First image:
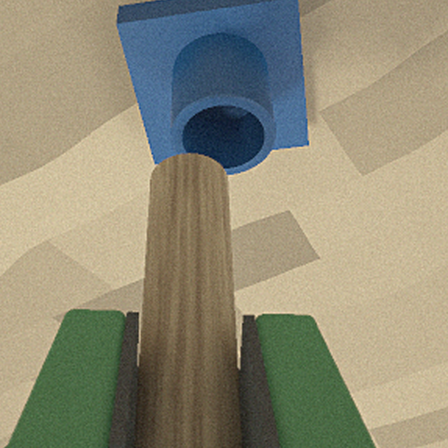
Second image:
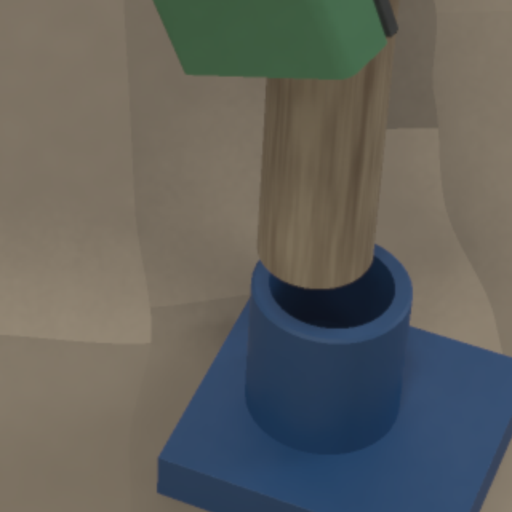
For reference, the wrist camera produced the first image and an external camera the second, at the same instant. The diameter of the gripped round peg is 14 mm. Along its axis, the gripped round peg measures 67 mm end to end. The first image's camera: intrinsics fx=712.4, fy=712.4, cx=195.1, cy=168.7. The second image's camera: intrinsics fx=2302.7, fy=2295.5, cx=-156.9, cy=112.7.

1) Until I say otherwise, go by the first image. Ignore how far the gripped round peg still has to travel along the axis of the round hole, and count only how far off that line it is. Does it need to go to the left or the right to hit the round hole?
right
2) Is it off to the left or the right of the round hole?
left
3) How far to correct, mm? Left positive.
-6 mm
